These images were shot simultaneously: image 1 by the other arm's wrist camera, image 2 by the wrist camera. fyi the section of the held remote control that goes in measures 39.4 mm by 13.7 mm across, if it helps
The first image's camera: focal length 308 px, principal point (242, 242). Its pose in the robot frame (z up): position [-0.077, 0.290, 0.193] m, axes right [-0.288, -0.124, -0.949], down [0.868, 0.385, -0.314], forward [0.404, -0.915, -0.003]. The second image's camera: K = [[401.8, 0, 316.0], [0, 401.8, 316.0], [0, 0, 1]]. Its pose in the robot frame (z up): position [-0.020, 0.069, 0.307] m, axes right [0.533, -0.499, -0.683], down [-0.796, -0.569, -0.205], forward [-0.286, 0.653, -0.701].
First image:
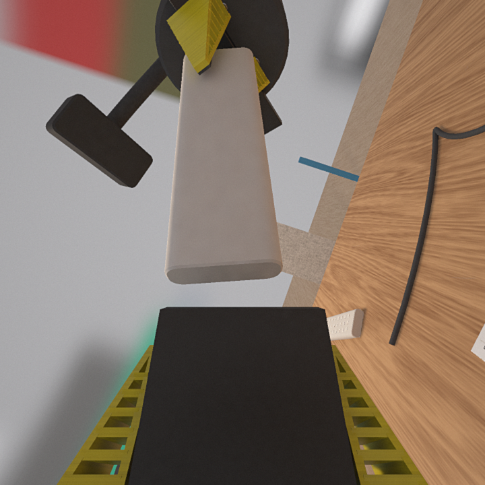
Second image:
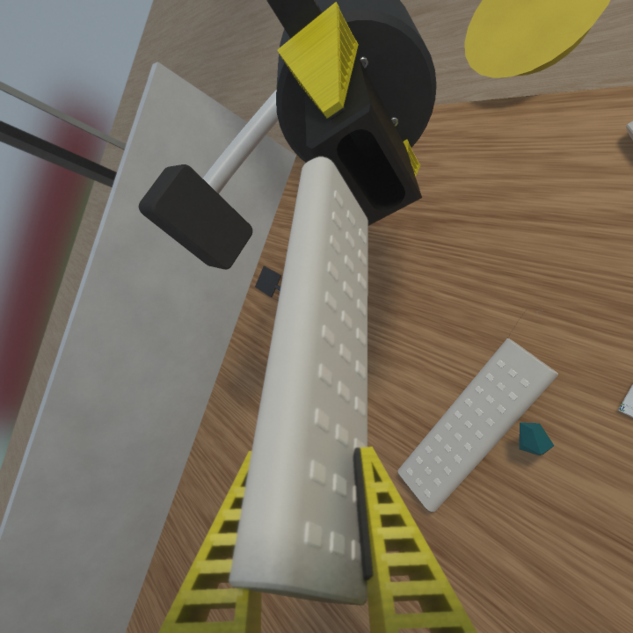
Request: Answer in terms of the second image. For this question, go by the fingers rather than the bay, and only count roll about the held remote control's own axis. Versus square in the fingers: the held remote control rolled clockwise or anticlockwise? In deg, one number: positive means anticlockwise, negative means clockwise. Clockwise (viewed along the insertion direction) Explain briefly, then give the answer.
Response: Across its leading end, its midline runs from (323, 203) to (349, 191)
Square in the fingers, that would run from (321, 197) to (351, 198)
So it's rolled about 31° anticlockwise
Answer: +31
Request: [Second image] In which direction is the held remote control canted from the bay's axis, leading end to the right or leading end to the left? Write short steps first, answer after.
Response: Leading end at (336, 197)
50 mm back along its center line: (329, 289)
If it were straight, that would be at (346, 288)
The difference has a component of 16.8 px to the left
At about 2.99 px/mm, that's 16.8 / 2.99 = 5.6 mm
Its back end leans asin(5.6 / 50) = 6° that way, so its leading end points to the right
Answer: Right
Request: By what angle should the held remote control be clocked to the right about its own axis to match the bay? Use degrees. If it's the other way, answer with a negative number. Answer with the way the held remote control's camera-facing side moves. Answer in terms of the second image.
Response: -3
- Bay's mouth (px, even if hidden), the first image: (243, 326)
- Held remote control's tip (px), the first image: (224, 273)
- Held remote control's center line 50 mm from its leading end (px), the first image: (221, 167)
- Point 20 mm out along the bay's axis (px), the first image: (243, 277)
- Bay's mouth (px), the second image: (372, 173)
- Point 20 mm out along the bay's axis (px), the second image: (378, 202)
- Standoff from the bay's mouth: 11.9 mm
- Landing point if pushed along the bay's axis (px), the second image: (334, 180)
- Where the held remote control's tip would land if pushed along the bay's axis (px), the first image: (222, 306)
